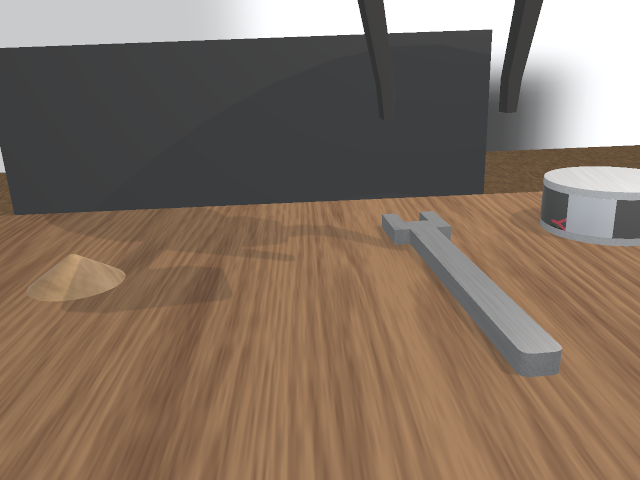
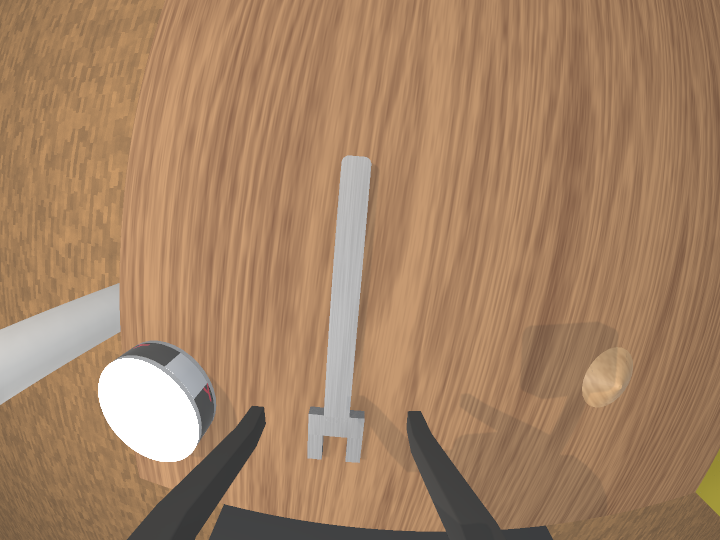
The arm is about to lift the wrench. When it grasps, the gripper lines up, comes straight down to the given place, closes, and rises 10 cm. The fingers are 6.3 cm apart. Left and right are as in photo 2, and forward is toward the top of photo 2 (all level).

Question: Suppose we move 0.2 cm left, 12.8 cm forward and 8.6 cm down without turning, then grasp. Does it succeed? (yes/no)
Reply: no

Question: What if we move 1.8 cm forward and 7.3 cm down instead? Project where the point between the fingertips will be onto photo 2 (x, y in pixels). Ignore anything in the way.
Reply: (342, 328)

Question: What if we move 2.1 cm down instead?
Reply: (337, 396)
